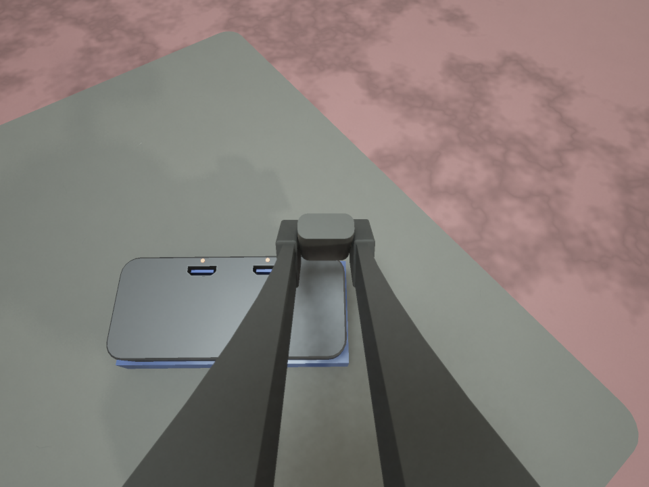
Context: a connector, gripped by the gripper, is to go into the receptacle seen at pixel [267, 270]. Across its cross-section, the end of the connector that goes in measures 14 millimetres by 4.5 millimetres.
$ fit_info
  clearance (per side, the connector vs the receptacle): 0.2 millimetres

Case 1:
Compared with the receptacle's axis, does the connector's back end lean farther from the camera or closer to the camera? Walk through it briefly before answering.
If it were straight, the connector would be seen about 19° from end-on
It's seen about 17° from end-on
Its back end leans 19 - 17 = 2° closer to the camera, so its tip points farther from the camera
Answer: closer
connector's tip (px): (324, 256)
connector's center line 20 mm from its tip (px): (325, 241)
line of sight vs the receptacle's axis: 19°
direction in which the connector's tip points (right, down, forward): [-0.01, 0.32, 0.95]
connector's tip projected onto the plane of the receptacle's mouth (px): (324, 269)
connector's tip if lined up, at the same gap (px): (259, 256)
